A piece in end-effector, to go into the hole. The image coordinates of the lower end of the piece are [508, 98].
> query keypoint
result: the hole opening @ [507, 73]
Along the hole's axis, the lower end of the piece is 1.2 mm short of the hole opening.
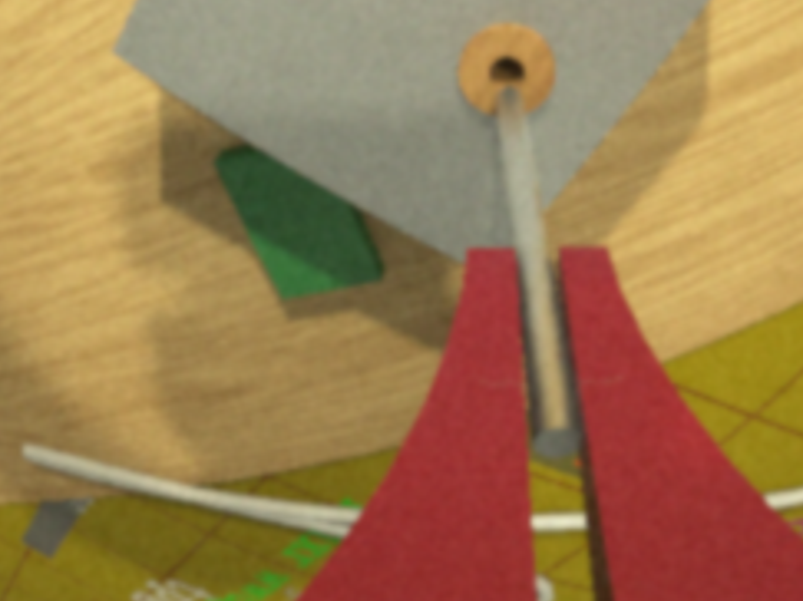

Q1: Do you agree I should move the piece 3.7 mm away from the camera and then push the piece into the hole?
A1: Not yet. That move goes the wrong way. Move the piece 3.7 mm towards the camera. Then guide it straight in.
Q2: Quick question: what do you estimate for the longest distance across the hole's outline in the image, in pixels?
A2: 38
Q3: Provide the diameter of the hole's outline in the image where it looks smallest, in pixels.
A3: 34
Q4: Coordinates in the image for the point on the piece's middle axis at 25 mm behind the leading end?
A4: [521, 186]
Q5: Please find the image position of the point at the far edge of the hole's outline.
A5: [508, 90]
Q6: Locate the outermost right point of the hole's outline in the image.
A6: [525, 72]
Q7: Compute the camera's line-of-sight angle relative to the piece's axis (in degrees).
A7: 27
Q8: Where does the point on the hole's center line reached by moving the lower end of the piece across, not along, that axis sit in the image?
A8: [507, 76]
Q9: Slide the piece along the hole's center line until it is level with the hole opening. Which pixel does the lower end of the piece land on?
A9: [508, 95]
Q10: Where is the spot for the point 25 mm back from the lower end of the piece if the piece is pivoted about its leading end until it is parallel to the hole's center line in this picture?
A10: [514, 181]
